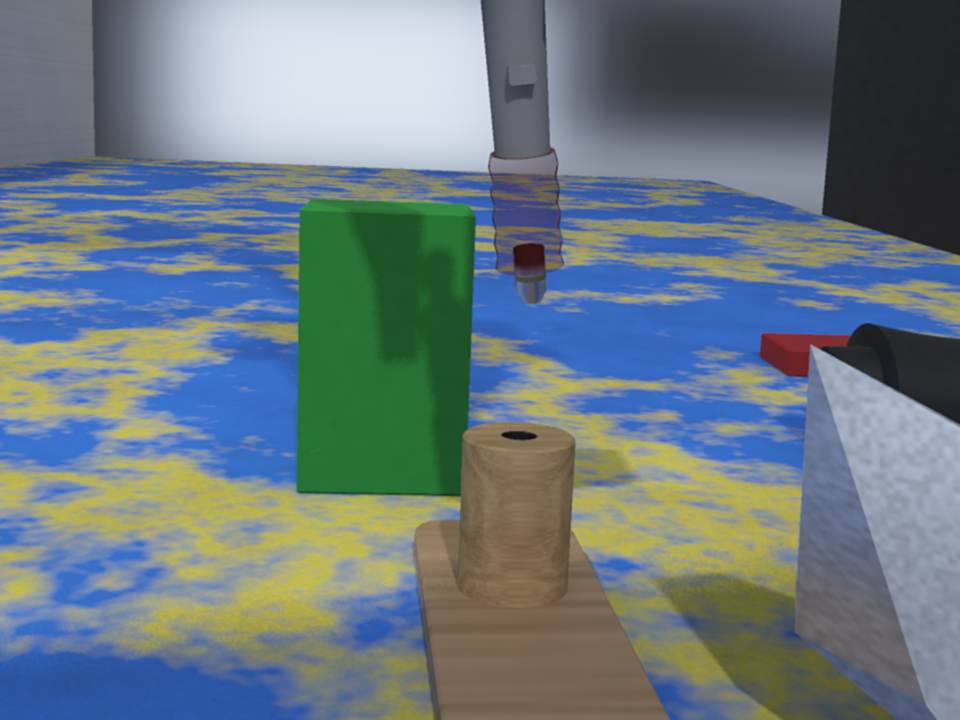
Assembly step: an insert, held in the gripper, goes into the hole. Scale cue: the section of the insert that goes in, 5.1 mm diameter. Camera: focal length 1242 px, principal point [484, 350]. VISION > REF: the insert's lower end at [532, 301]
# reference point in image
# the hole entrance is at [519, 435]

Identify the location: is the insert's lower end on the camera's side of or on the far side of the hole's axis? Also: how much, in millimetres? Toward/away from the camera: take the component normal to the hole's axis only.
Camera's side, 1.5 mm
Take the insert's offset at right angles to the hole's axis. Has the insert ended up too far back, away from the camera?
No
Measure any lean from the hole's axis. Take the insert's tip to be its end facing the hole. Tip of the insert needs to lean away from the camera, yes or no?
No
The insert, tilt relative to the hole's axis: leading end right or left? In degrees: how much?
Right, 6°
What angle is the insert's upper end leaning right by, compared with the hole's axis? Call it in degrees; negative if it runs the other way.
-6
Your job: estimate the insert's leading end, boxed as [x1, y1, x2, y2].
[522, 298, 541, 304]
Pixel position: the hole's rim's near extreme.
[519, 439]
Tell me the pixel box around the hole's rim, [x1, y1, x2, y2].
[502, 431, 536, 439]
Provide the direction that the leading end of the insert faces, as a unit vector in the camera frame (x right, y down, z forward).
[0.07, 0.93, 0.35]
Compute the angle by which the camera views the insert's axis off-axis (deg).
71°
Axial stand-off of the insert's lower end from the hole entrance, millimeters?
23.2 mm
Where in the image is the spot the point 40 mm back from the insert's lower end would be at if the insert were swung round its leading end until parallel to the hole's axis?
[543, 50]
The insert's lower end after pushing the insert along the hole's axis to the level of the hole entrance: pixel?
[525, 438]
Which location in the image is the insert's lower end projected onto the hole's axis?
[525, 299]
